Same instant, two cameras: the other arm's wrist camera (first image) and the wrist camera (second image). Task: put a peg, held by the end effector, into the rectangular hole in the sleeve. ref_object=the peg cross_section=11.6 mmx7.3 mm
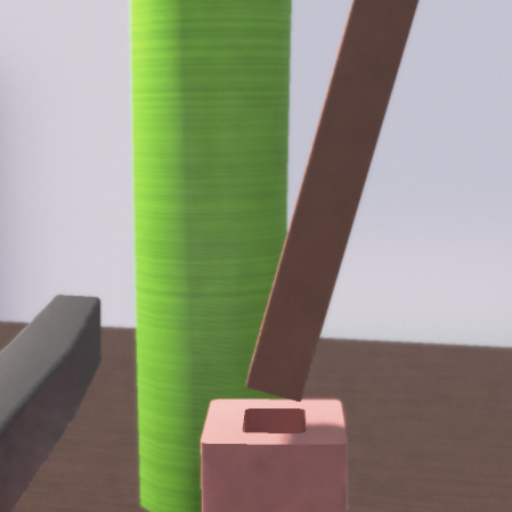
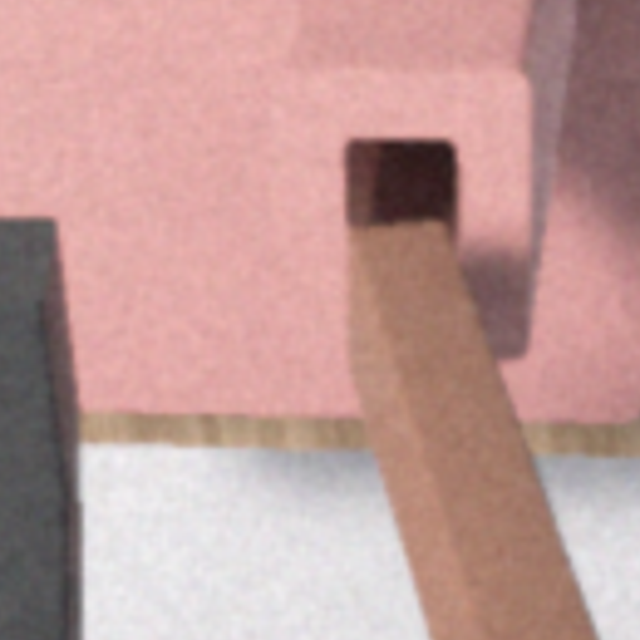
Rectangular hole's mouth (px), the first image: [274, 420]
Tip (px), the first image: [275, 382]
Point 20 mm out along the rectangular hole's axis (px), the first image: [274, 272]
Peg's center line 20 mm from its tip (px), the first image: [317, 235]
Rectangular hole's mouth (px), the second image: [402, 220]
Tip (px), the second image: [397, 298]
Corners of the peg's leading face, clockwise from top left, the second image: [345, 229], [447, 220], [446, 363], [348, 373]
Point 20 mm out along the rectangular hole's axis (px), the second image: [372, 354]
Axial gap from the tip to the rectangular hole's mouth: 6.0 mm
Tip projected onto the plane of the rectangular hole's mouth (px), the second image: [405, 259]
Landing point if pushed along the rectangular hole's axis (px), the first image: [275, 426]
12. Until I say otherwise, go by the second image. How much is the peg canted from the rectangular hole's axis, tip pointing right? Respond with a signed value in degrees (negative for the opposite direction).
-16
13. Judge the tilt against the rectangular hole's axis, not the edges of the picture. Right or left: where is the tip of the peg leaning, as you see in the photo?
left
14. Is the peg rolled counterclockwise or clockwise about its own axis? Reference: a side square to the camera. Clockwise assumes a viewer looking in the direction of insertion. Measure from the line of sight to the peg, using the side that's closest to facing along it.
Clockwise
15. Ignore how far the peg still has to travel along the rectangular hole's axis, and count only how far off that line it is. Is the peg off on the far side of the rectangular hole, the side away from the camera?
Yes
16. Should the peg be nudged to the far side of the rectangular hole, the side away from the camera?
No
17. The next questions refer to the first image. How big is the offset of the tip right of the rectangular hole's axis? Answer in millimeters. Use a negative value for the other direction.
0.1
